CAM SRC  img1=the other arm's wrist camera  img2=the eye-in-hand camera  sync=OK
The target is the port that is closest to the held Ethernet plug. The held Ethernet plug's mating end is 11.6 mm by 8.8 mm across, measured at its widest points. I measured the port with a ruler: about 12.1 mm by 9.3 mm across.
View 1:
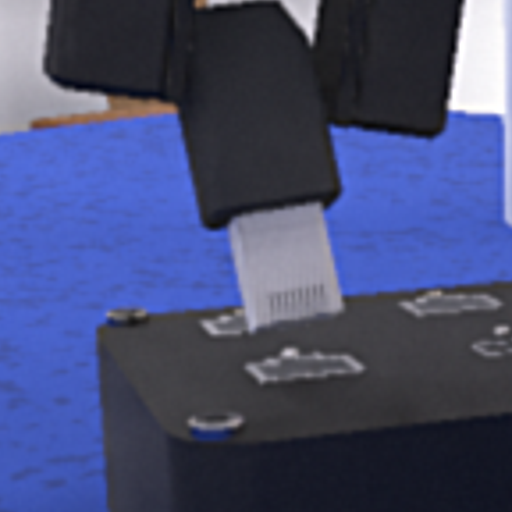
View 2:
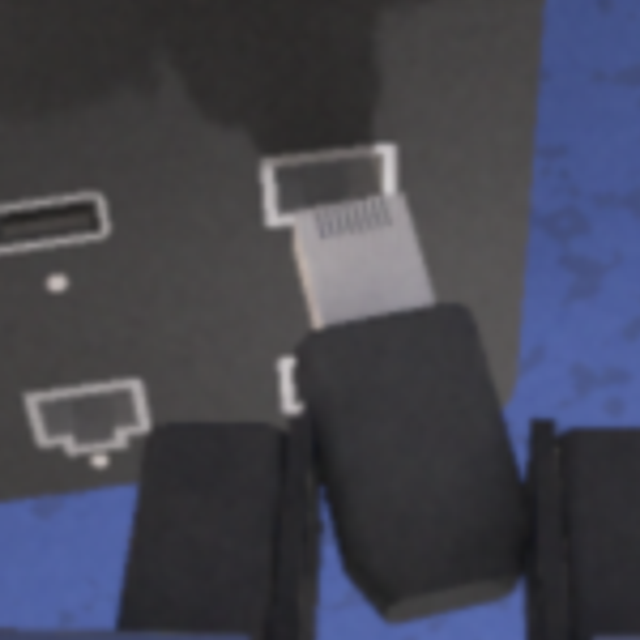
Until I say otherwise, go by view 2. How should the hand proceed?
Tilt the held Ethernet plug's back end 2° left and 21° to the near side, pivoting on its leading end. Shift the held Ethernet plug 1 mm left. Then push it straight in.

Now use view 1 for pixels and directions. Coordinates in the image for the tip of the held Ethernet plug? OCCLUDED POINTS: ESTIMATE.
[296, 322]

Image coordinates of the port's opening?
[305, 368]

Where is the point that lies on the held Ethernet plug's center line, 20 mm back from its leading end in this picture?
[265, 177]

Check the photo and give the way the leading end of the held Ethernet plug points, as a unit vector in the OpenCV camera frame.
[0.22, 0.97, -0.10]

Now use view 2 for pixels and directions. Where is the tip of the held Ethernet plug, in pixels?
[346, 216]

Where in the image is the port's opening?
[329, 185]

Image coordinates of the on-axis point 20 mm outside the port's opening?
[356, 306]

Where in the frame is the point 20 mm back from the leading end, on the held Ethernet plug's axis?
[392, 384]

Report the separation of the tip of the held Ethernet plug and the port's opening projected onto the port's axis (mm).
6

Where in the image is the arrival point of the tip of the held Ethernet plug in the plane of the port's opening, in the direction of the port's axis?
[338, 180]

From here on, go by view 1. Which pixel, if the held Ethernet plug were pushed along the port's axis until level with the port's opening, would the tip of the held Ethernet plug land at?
[298, 369]
